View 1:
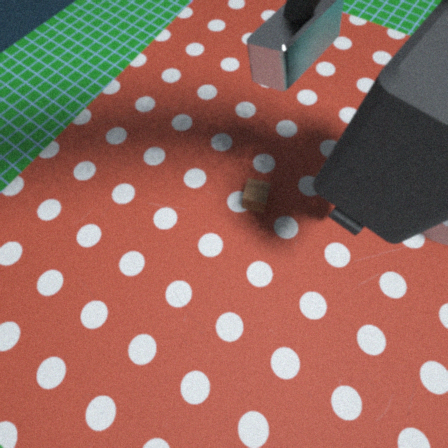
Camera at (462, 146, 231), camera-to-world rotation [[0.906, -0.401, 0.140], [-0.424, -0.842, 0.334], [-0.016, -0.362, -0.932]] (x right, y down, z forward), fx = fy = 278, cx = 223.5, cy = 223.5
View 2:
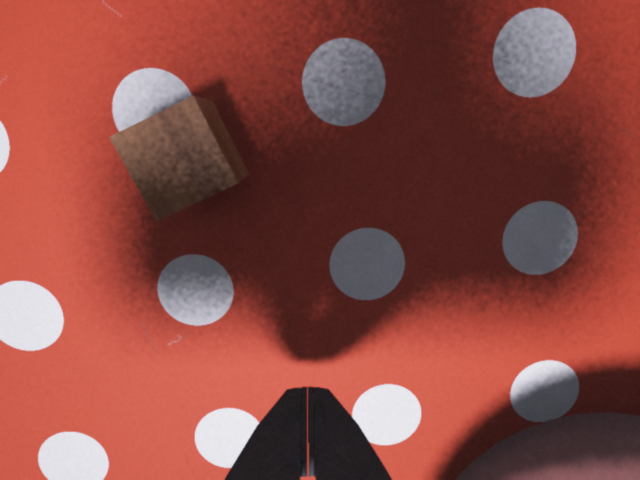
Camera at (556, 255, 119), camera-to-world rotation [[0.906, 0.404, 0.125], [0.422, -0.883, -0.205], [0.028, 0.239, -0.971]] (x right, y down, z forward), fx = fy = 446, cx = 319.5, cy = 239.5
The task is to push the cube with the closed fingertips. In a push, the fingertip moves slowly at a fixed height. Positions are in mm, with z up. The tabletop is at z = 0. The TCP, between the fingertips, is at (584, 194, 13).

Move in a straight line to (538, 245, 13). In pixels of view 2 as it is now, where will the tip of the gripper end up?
(217, 140)

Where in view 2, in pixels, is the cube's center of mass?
(186, 157)

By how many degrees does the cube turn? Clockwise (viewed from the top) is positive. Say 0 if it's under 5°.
-27

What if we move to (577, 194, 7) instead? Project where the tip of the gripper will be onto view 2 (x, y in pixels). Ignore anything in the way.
(284, 371)
